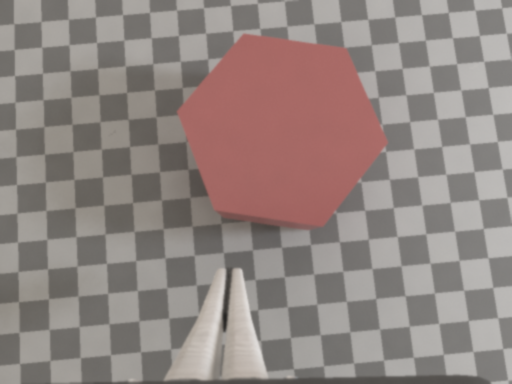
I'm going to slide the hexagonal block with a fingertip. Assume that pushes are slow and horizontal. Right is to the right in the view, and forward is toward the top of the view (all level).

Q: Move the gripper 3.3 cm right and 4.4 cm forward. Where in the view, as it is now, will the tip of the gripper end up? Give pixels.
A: (312, 163)

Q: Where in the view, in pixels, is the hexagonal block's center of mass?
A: (278, 141)

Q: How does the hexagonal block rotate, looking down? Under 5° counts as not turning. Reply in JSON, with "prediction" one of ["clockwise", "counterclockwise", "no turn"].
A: {"prediction": "counterclockwise"}

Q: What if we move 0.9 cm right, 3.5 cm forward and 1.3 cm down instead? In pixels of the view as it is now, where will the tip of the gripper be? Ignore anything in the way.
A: (254, 189)

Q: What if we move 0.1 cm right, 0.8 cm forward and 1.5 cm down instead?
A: (233, 254)

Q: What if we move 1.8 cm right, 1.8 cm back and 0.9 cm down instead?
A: (276, 319)

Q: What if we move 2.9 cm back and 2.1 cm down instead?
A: (232, 342)

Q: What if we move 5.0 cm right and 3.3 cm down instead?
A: (343, 270)

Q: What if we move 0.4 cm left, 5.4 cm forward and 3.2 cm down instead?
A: (227, 156)
